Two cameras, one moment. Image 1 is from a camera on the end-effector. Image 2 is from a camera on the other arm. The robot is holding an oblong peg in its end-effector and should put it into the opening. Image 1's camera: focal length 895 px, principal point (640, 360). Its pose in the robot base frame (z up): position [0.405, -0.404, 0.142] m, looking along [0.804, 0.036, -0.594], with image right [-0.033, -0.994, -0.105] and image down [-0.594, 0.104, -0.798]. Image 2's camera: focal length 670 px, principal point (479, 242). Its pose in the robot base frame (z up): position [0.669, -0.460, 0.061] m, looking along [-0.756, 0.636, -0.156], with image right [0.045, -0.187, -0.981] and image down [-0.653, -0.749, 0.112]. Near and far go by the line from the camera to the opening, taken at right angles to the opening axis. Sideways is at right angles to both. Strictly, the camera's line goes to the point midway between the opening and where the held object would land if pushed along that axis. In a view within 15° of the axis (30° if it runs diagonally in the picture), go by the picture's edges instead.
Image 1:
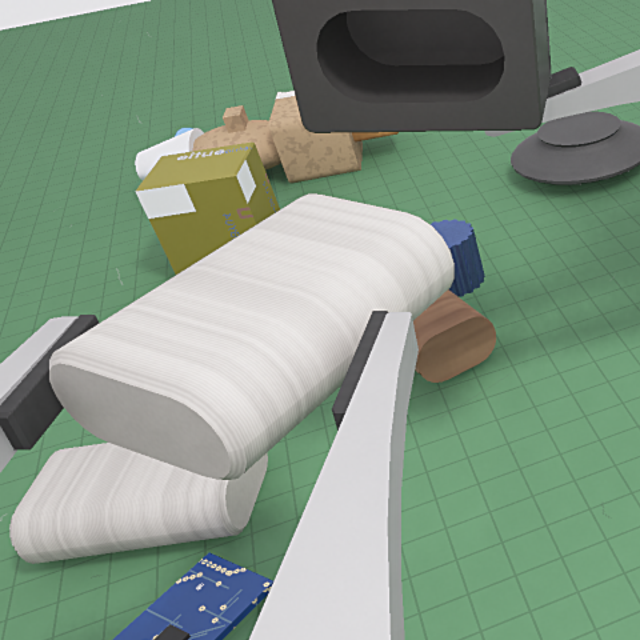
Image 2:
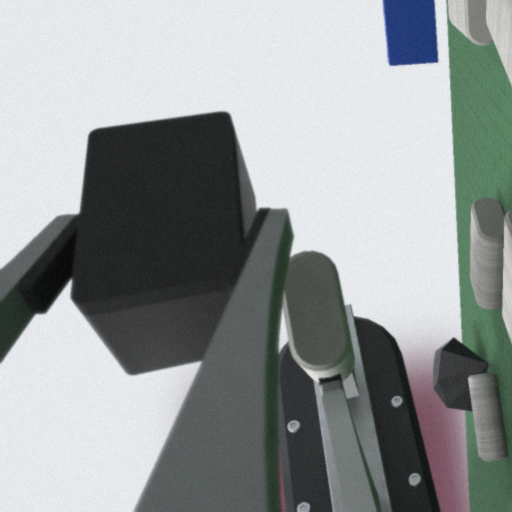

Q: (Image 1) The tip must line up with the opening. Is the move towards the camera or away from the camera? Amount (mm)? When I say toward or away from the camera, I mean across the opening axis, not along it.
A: towards, 19.4 mm
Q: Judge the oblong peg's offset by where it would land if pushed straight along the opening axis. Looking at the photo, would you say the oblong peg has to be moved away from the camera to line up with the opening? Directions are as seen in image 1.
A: No
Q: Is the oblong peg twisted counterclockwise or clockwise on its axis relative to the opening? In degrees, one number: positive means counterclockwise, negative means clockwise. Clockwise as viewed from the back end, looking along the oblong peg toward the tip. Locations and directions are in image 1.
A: 0
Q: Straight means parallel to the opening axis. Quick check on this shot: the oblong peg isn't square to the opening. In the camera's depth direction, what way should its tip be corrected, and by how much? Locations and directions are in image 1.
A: Away from the camera, 14°
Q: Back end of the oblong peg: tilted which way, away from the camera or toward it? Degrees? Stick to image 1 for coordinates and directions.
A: Away from the camera, 14°
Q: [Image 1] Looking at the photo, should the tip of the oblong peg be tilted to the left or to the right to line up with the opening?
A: To the left.
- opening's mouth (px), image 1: (411, 57)
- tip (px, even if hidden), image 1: (375, 242)
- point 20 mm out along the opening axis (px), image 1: (384, 101)
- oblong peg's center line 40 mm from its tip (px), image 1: (182, 387)
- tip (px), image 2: (314, 308)
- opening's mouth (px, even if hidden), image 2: (197, 274)
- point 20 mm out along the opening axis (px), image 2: (221, 326)
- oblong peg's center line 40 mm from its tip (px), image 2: (324, 332)
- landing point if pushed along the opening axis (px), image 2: (297, 242)
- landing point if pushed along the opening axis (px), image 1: (408, 172)
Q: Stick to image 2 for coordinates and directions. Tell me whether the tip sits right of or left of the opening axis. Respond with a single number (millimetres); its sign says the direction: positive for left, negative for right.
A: -21.1
